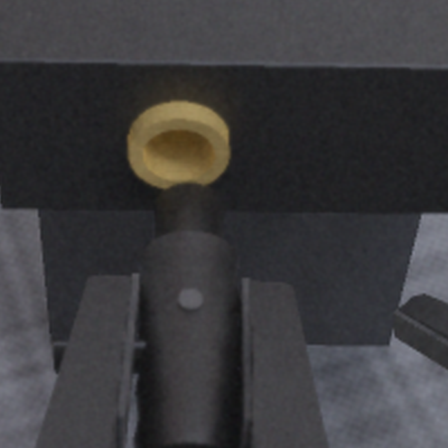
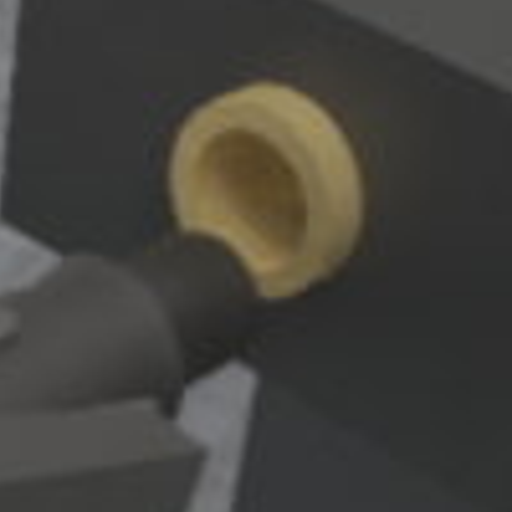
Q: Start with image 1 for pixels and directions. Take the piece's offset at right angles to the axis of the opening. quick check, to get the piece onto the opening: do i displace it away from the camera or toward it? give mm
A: toward the camera, 4.6 mm

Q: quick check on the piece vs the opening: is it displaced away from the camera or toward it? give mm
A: away from the camera, 4.6 mm

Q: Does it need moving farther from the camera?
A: No.

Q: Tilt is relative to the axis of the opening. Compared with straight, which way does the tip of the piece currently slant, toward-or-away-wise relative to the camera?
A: Toward the camera

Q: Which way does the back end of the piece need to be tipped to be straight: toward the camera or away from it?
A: The back end needs to be tipped toward the camera.

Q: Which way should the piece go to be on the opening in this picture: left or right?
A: left

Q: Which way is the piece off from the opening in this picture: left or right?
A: right
